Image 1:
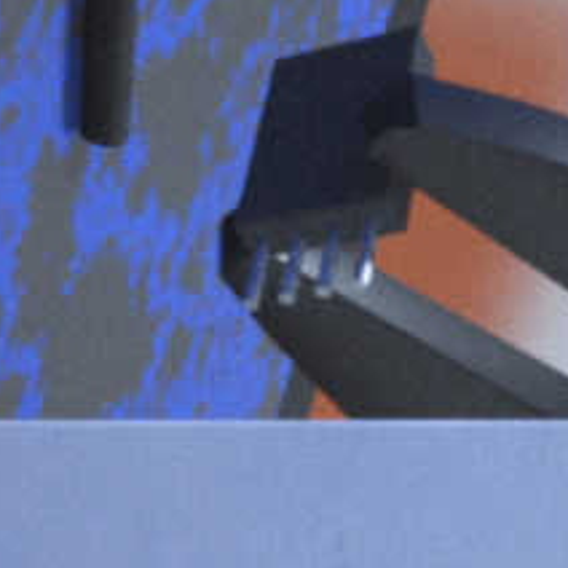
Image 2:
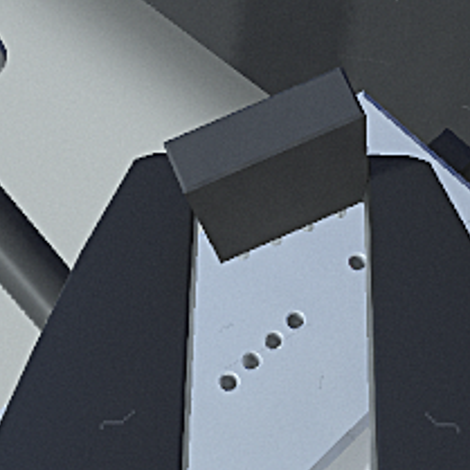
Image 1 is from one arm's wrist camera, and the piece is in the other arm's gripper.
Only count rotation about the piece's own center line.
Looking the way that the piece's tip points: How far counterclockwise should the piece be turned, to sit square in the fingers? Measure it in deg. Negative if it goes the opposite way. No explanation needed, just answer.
-23.7

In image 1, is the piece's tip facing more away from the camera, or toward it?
toward
